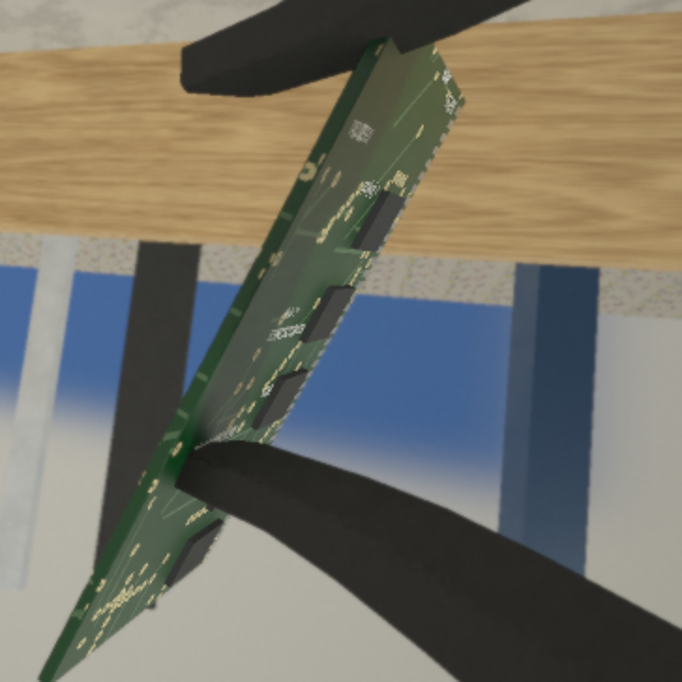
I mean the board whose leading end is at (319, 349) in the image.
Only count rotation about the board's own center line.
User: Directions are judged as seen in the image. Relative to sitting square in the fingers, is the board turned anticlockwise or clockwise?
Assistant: clockwise

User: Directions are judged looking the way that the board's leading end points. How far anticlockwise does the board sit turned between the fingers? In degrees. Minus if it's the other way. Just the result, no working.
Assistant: -26
